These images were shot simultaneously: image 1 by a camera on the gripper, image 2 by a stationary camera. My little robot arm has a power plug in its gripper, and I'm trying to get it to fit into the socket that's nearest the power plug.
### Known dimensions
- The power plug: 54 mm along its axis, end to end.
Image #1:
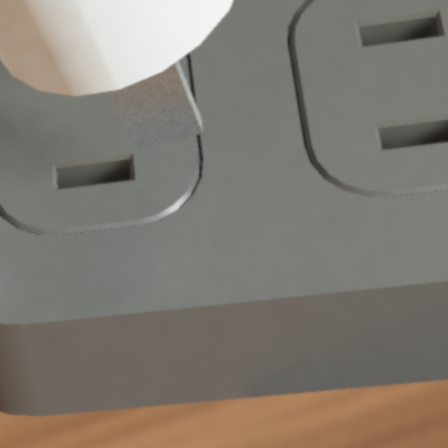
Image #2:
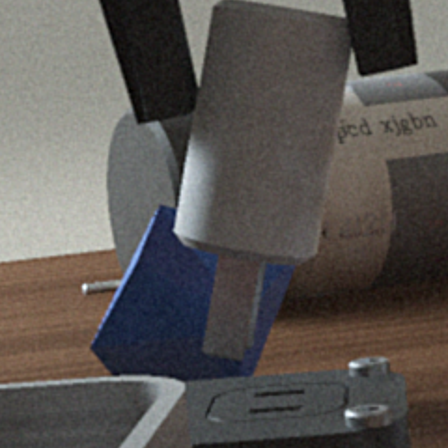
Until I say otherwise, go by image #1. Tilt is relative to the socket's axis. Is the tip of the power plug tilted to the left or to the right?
The tip is tilted to the right.
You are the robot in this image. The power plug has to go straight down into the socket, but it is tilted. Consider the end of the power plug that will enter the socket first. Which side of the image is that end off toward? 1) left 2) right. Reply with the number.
2
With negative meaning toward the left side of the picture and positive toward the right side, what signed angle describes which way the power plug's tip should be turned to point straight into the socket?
-15°
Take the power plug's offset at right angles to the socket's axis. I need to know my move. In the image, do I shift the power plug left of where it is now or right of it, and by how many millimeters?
Left of it, 8 mm
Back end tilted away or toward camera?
toward
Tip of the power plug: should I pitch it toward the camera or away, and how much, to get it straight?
Toward, 2°
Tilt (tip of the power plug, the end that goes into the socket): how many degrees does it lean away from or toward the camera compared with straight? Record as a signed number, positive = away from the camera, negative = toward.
2°
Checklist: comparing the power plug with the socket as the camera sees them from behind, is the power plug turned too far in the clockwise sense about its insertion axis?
Yes
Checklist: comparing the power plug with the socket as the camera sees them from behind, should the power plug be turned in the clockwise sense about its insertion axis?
No
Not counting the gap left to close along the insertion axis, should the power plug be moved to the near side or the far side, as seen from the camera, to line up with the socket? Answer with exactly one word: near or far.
far
